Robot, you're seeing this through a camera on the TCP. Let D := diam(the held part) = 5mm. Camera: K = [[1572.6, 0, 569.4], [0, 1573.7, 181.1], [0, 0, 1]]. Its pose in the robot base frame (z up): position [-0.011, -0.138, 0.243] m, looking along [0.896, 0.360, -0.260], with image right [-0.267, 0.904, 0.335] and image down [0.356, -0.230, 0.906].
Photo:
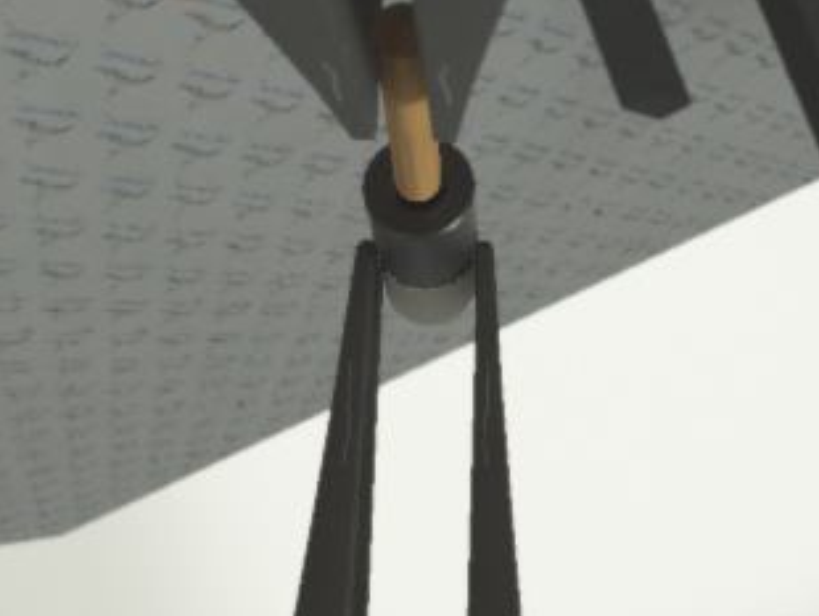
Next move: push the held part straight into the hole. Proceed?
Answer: No. Swing the held part's back end 6.1 degrees to the far side, pivoting on its tip. Then slide it straight in.
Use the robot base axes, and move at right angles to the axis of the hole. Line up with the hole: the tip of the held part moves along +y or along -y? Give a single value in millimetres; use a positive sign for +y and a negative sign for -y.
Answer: 0.0
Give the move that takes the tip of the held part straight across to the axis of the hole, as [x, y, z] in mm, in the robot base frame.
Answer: [0.0, 0.0, -0.1]
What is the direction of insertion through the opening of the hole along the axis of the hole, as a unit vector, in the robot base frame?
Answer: [0.97, 0.22, 0.07]
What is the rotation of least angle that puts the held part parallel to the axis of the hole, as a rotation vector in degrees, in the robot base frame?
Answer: [1, -6, 0]
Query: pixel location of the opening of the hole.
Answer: (418, 185)
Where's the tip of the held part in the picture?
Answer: (417, 179)
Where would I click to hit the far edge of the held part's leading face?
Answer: (414, 158)
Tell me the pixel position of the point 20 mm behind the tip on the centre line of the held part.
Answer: (412, 127)
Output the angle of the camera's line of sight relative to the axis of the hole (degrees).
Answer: 21.0
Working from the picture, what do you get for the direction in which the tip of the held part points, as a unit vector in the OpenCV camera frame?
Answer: [-0.07, 0.26, 0.96]
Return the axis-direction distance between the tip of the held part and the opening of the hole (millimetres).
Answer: 2.0
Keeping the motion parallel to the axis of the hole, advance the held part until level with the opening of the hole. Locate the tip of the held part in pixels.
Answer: (418, 186)
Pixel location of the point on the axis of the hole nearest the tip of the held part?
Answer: (417, 178)
